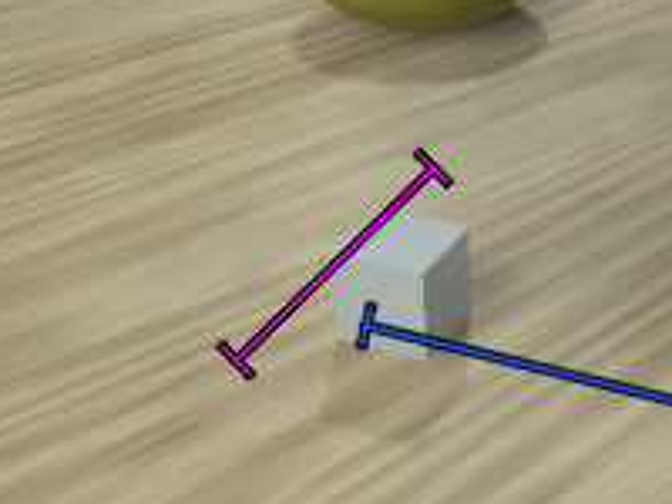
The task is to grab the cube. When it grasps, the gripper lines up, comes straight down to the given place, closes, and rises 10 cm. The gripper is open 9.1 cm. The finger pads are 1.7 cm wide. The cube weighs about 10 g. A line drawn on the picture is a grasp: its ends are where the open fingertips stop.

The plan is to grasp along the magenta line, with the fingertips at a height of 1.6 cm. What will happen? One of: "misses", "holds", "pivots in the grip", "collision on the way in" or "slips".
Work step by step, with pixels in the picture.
Open fingertips: [236, 360] and [433, 168]
Way in: clear.
The fingers overlap it by 0.6 cm from their tips.
Width at the pads: 2.1 cm
Once gripped, the pads press on it head-on.
Weight: about 10 g
Center of mass: [403, 282], 0.9 cm horizontally from the middle of where it's gripped
The pads can hold that.
Answer: holds
